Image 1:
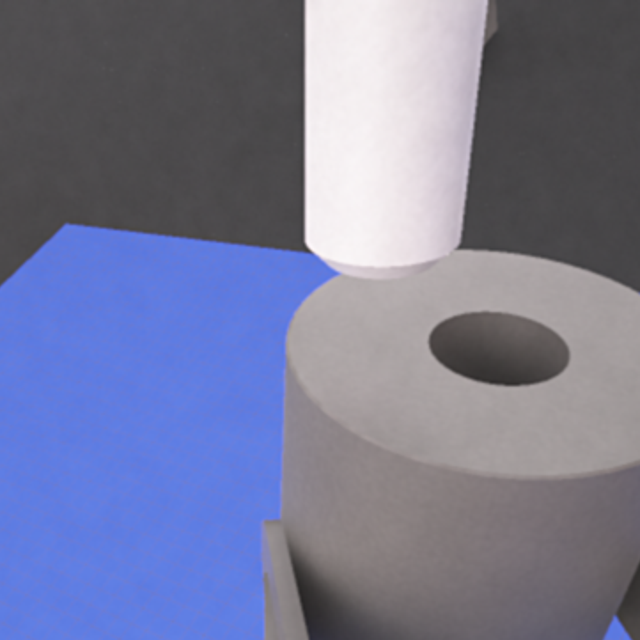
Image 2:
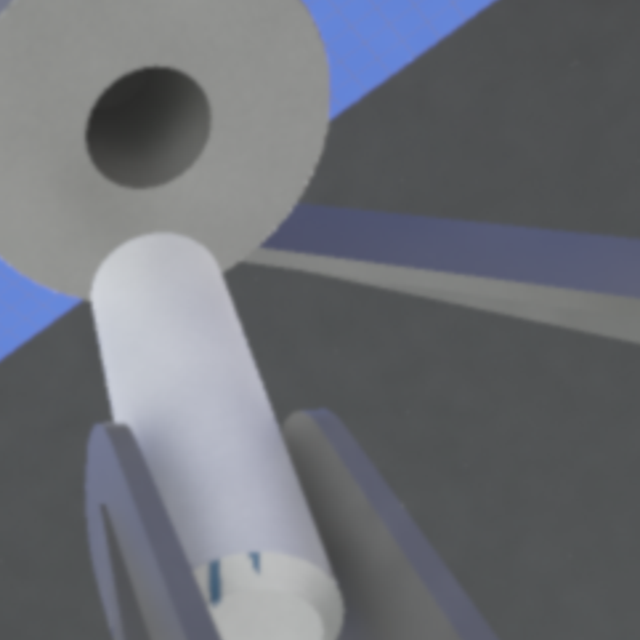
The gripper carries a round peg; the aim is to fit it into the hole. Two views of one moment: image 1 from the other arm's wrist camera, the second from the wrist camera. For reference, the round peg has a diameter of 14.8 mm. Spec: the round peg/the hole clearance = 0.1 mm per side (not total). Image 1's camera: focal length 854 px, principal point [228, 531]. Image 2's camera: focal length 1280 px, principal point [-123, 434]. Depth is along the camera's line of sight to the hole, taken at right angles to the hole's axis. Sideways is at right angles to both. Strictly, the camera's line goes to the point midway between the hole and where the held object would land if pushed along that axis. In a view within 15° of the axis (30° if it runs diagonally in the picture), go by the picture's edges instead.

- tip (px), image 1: [380, 257]
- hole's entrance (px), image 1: [498, 346]
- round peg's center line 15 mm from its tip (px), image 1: [390, 90]
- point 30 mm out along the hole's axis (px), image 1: [569, 41]
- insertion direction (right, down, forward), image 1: [0.02, 0.72, 0.70]
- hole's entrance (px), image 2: [148, 129]
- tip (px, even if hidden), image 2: [154, 283]
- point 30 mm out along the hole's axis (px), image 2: [219, 237]
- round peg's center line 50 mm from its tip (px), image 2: [231, 562]
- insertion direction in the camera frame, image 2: [-0.06, -0.55, 0.83]
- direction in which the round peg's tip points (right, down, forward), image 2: [0.04, -0.57, 0.82]
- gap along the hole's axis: 11.6 mm
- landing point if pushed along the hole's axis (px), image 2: [132, 240]
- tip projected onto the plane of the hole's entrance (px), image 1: [369, 358]
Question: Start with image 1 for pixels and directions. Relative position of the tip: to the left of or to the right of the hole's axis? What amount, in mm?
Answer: left, 13.3 mm
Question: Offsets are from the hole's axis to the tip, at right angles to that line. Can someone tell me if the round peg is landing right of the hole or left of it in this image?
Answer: It's landing left of it.
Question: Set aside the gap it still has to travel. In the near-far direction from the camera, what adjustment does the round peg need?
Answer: Move it farther from the camera.
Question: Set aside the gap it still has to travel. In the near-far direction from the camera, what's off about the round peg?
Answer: It's too near the camera.
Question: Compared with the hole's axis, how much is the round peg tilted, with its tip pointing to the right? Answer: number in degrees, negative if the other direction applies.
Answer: 3
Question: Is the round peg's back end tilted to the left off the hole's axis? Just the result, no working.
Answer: yes
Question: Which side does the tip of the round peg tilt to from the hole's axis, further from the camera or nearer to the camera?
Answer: nearer
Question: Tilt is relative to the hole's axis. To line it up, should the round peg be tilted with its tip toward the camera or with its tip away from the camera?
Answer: Tilt it 5° with its tip away from the camera.
